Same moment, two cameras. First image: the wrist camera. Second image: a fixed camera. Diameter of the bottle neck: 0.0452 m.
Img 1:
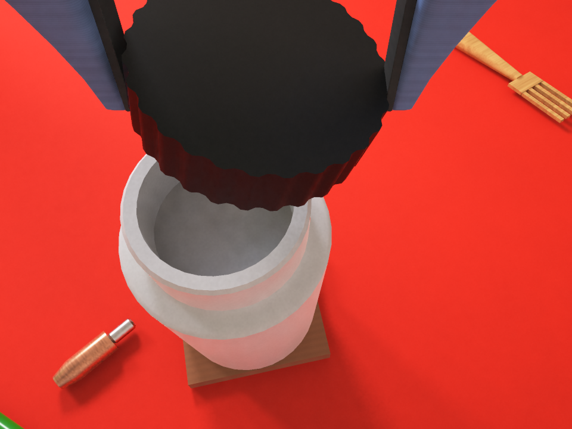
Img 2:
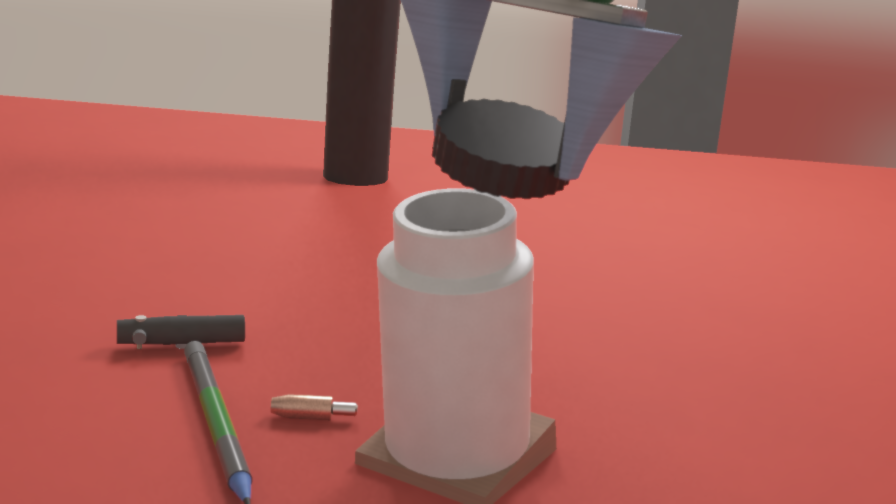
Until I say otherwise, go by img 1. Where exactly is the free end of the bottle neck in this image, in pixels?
(215, 200)
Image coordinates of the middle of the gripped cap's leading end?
(253, 103)
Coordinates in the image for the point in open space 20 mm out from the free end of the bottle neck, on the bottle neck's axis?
(201, 155)
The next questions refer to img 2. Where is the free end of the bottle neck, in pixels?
(454, 210)
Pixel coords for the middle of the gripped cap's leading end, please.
(501, 162)
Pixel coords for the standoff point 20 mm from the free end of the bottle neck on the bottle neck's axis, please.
(454, 159)
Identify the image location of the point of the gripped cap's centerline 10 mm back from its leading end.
(506, 138)
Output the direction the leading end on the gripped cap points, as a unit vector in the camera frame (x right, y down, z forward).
[-0.16, 0.83, 0.53]
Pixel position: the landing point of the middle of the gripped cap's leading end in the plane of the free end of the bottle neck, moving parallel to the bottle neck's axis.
(501, 205)
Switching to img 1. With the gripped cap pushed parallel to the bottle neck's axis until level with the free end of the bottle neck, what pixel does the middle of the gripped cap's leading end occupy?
(258, 146)
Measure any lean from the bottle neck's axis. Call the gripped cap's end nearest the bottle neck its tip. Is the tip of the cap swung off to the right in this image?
No.
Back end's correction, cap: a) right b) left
b
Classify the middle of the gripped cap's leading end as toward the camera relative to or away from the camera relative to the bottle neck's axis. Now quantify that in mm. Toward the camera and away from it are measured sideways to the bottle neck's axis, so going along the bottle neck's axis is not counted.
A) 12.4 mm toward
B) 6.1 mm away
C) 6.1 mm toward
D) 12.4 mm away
D
